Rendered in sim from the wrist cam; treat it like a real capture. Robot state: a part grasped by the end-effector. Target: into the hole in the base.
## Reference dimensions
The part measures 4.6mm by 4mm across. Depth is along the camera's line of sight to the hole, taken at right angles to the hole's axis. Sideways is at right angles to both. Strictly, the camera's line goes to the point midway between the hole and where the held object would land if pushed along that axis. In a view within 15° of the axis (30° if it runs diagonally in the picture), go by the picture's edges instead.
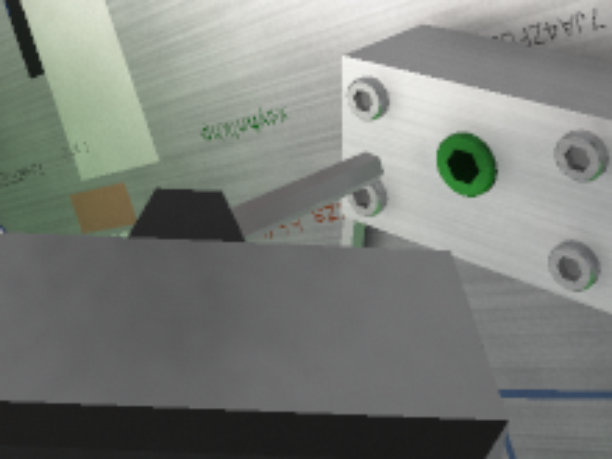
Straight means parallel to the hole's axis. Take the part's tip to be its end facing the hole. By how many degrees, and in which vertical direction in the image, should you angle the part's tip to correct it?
2.5° up
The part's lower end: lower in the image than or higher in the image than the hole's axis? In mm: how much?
6.1 mm higher
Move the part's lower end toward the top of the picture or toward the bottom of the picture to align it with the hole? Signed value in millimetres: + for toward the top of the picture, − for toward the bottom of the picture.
-6.1
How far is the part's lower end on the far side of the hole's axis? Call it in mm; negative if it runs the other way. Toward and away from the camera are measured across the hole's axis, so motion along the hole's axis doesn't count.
6.0
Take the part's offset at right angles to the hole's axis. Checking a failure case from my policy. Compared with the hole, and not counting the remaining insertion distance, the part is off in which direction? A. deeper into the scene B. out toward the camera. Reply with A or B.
A
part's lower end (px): (371, 166)
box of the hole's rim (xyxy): [446, 149, 478, 184]
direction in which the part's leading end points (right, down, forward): [0.69, -0.16, 0.71]
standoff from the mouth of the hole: 10.0 mm
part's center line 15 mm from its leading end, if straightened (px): (304, 202)
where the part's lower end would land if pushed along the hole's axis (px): (412, 145)
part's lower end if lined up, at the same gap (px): (423, 189)
